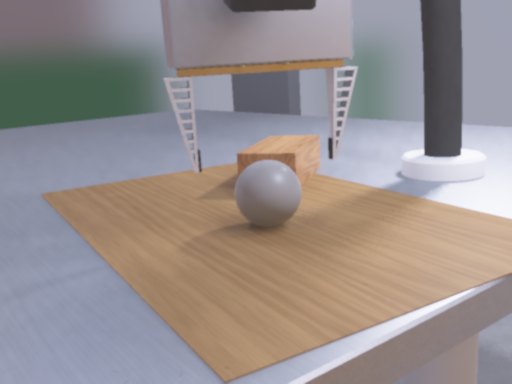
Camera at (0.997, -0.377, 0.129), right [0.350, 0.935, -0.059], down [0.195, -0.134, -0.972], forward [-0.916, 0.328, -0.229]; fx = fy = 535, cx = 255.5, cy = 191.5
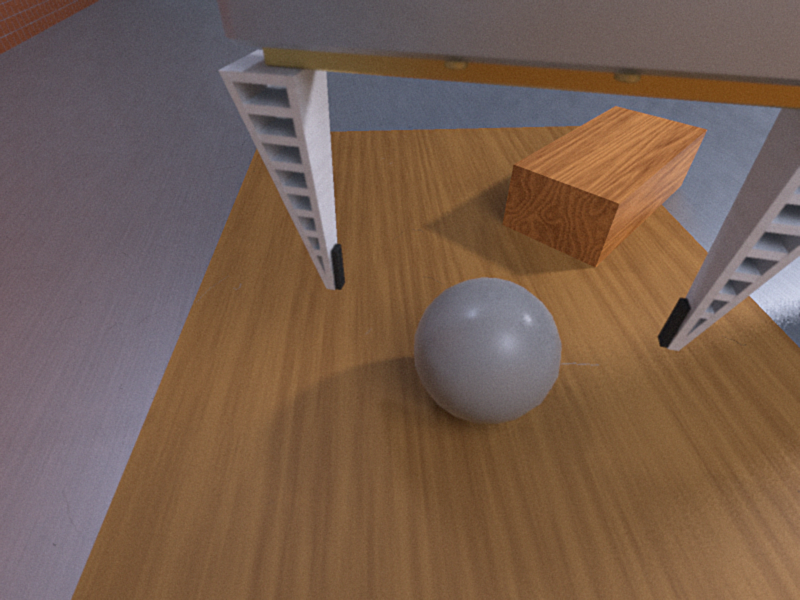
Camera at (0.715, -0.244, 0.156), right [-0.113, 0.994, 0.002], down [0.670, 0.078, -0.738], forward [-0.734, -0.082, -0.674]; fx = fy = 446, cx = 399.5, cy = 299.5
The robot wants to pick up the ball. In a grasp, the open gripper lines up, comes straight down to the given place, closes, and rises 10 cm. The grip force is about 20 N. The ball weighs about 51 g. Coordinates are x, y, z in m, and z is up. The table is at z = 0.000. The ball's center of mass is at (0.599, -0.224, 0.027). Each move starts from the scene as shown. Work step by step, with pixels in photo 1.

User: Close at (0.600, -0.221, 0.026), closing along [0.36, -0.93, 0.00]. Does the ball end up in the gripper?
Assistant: Open fingertips: (220, 208) and (315, 182)
Their height above the table: 0.026 m
Way in: clear.
The fingers overlap it by 0.029 m from their tips.
Width at the pads: 0.053 m
Once gripped, the pads press on it head-on.
Weight: about 51 g
Center of mass: (268, 193), 0.002 m horizontally from the middle of where it's gripped
The pads can hold that.
Answer: Yes.

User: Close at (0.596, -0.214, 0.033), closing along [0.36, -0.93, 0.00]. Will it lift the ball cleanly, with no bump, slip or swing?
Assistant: Open fingertips: (227, 196) and (320, 173)
Their height above the table: 0.033 m
Way in: clear.
The fingers overlap it by 0.021 m from their tips.
Width at the pads: 0.052 m
Once gripped, the pads press on it about 10° from head-on.
Weight: about 51 g
Center of mass: (268, 193), 0.001 m horizontally from the middle of where it's gripped
The pads can hold that.
Answer: Yes.

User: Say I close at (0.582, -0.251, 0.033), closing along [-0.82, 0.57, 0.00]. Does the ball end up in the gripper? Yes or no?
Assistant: Open fingertips: (209, 203) and (246, 174)
Their height above the table: 0.033 m
Way in: clear.
Between the pads: nothing. They close 0.003 m to the side of it.
Answer: No

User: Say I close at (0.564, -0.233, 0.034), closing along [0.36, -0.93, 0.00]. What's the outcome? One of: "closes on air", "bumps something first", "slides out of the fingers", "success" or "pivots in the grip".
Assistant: Open fingertips: (193, 190) and (286, 168)
Their height above the table: 0.034 m
Way in: clear.
Between the pads: nothing. They close 0.007 m to the side of it.
Answer: closes on air

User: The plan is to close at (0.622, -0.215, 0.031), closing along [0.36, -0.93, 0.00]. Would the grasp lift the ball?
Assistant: Open fingertips: (237, 207) and (333, 181)
Their height above the table: 0.031 m
Way in: clear.
The fingers overlap it by 0.013 m from their tips.
They only catch its edge, so the first finger pushes it aside.
Answer: No

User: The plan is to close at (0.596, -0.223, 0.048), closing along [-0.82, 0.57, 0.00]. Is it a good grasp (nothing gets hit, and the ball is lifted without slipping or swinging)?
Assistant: Open fingertips: (250, 181) and (279, 156)
Their height above the table: 0.048 m
Way in: clear.
The fingers overlap it by 0.007 m from their tips.
They meet a corner or a slope.
That's too steep for friction to hold.
Answer: No.

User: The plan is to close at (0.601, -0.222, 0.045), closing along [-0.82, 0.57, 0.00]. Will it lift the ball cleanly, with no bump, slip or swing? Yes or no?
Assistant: Open fingertips: (253, 186) and (282, 160)
Their height above the table: 0.045 m
Way in: clear.
The fingers overlap it by 0.009 m from their tips.
They meet a corner or a slope.
That's too steep for friction to hold.
Answer: No
